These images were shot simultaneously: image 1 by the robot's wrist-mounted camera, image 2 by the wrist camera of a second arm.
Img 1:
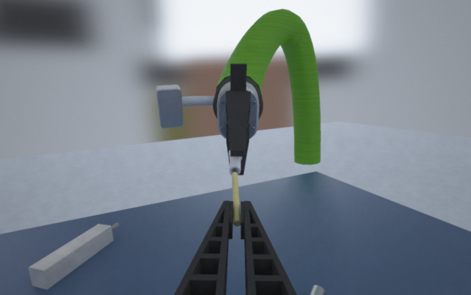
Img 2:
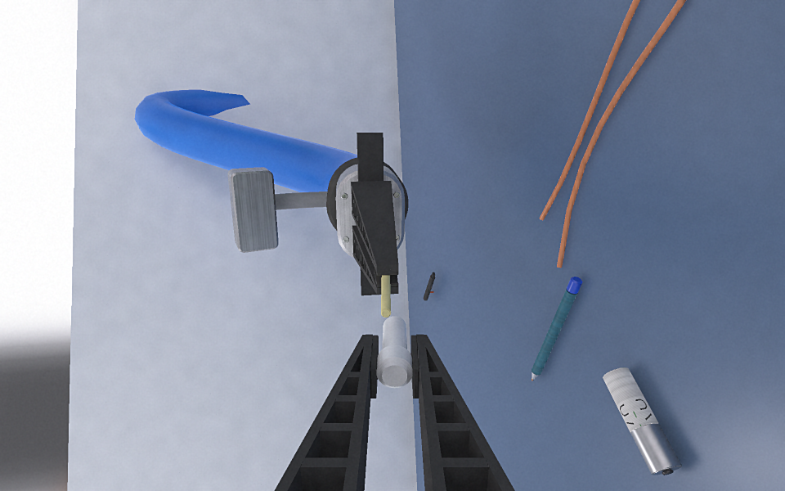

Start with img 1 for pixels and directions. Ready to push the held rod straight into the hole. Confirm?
Not yet. Tilt the held rod's tail end 2° to the left, pivoting on its leading end. Move the held rod 3.7 mm away from the viewer. Then push it straight in.
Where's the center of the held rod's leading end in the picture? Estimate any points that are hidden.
(234, 174)
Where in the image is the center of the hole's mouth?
(234, 171)
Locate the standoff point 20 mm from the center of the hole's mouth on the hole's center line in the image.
(234, 185)
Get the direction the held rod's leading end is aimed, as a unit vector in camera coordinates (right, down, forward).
[-0.03, -0.42, 0.91]
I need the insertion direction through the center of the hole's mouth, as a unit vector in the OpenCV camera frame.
[0.01, -0.43, 0.90]
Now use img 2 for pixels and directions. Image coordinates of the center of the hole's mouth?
(394, 325)
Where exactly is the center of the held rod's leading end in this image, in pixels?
(385, 313)
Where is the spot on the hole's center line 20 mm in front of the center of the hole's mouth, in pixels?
(394, 303)
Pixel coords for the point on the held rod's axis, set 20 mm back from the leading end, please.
(385, 294)
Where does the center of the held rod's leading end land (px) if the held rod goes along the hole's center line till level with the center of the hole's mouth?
(385, 325)
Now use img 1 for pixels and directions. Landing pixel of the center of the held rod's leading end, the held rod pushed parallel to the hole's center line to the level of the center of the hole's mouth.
(234, 167)
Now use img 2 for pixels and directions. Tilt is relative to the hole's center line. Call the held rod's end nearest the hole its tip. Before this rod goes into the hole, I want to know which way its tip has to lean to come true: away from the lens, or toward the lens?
Away from the lens
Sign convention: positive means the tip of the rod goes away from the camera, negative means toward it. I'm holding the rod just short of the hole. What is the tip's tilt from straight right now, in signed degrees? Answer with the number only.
-2
